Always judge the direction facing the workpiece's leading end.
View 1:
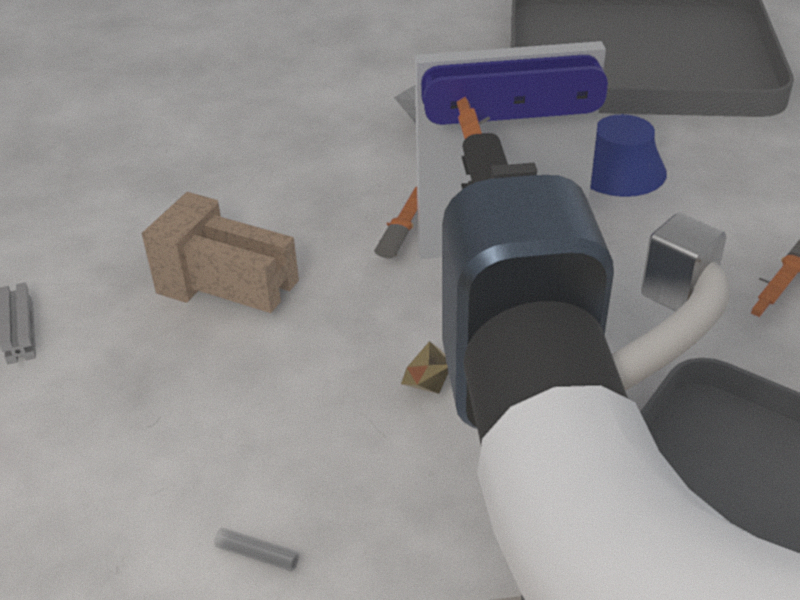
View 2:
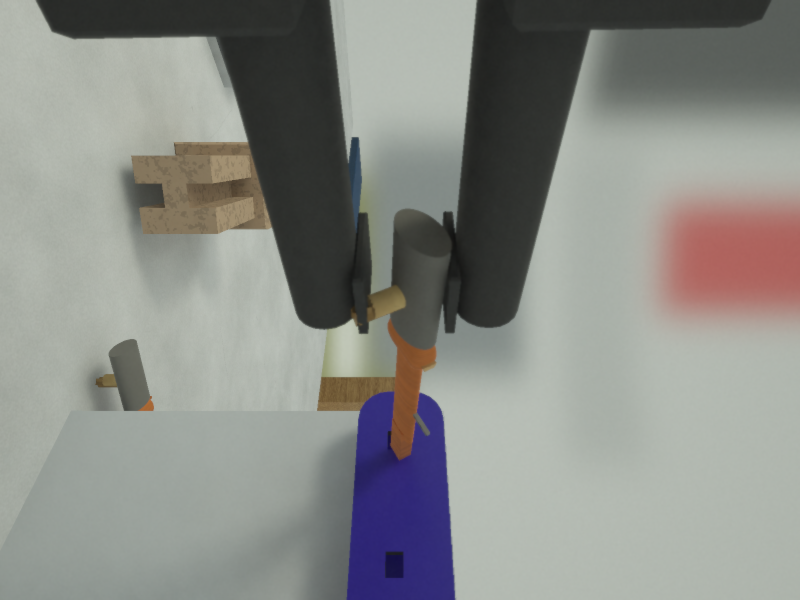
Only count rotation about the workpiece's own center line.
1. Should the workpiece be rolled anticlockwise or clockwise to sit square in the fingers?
Anticlockwise

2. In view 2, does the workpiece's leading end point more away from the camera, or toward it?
Away

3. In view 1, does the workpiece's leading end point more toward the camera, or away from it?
Away
